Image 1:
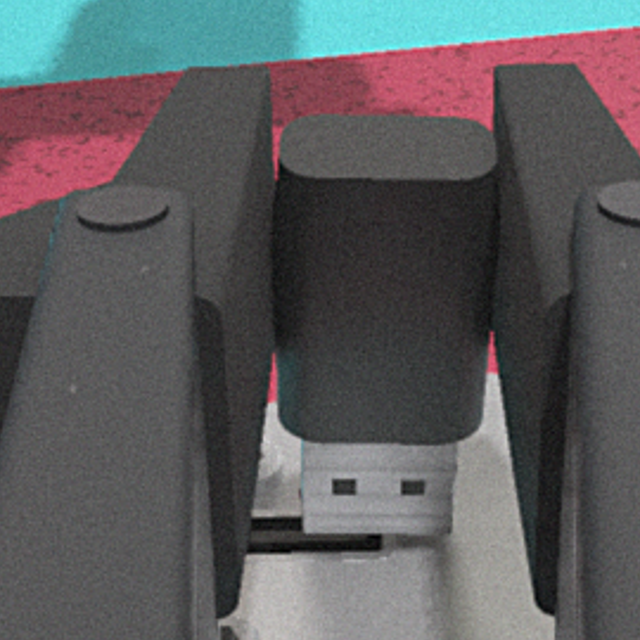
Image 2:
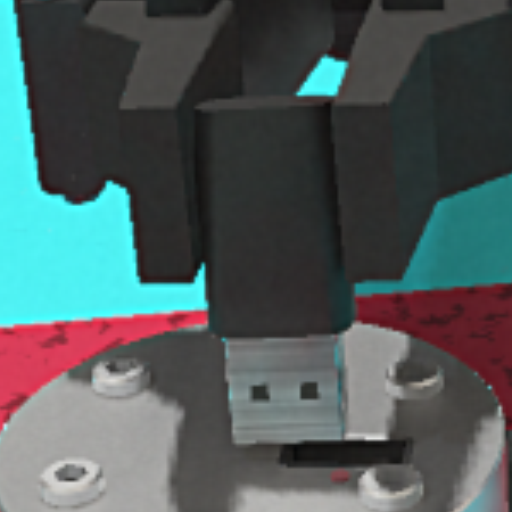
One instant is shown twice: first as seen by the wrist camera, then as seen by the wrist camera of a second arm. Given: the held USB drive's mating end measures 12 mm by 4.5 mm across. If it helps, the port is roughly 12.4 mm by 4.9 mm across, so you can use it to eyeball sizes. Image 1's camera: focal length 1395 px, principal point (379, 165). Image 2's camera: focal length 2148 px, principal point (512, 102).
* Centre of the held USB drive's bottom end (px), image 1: (377, 513)
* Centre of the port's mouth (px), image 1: (307, 534)
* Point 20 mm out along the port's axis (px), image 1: (293, 320)
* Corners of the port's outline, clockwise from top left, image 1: (234, 517), (383, 513), (383, 552), (228, 556)
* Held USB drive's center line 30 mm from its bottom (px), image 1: (385, 222)
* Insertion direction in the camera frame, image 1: [0.03, 0.92, 0.40]
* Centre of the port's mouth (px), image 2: (346, 451)
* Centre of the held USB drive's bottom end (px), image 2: (292, 437)
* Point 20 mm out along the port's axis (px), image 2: (336, 284)
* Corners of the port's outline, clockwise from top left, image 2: (292, 438), (406, 440), (401, 464), (285, 462)
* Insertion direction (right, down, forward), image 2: [0.02, 0.93, 0.38]
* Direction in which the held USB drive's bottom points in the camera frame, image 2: [0.06, 0.98, 0.17]
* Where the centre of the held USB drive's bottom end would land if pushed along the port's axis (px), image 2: (293, 451)
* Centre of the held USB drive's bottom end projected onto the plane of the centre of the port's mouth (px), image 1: (377, 531)

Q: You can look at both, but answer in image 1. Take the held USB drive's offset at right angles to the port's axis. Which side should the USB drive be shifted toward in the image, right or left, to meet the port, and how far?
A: Left, 5.8 mm

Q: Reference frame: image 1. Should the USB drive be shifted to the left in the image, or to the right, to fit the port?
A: It should be shifted to the left.

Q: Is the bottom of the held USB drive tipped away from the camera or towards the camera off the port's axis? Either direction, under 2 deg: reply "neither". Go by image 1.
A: Away

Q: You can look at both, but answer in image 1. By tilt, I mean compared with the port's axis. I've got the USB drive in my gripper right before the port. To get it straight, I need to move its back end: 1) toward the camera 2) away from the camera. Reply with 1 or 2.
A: 2

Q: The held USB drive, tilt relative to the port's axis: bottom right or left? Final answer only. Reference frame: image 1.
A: Left

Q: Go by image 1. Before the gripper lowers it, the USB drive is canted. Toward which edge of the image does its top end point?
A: Right
